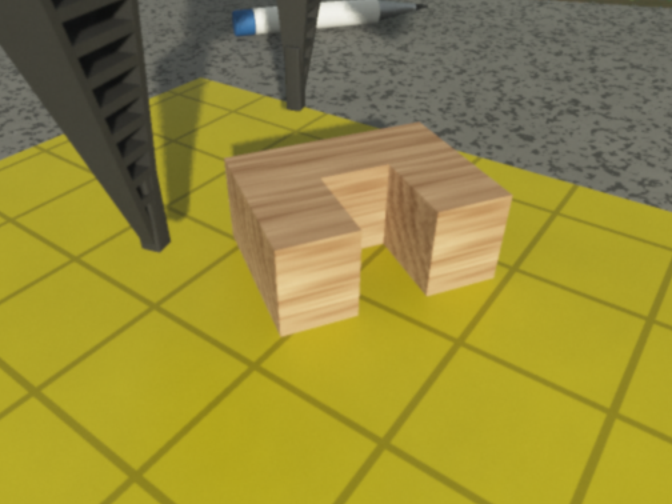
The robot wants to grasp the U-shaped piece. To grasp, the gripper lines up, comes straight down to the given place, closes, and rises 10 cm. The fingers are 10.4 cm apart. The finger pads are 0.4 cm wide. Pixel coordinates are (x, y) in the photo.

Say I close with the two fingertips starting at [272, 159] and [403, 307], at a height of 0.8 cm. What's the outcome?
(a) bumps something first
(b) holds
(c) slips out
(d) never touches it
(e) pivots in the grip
b
